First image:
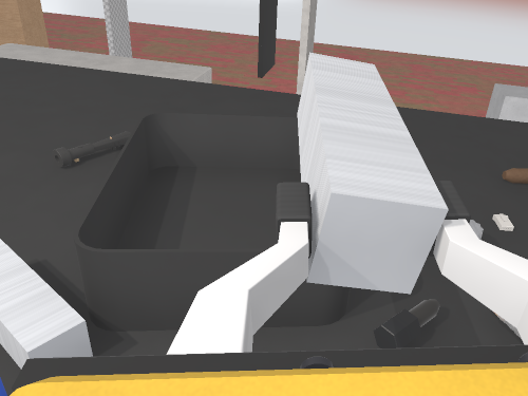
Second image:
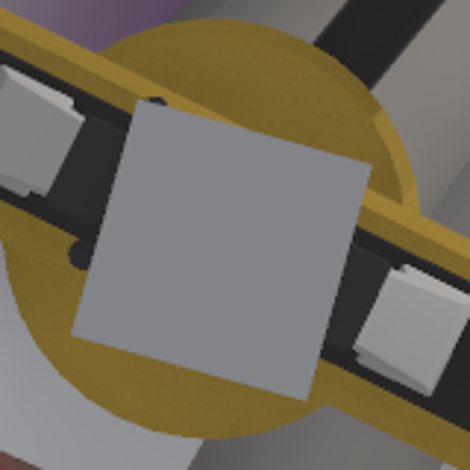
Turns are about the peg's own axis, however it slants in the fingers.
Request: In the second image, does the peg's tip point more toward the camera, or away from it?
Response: Toward
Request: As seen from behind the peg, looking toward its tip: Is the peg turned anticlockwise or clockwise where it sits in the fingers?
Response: Clockwise
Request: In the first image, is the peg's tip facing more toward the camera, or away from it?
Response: Away
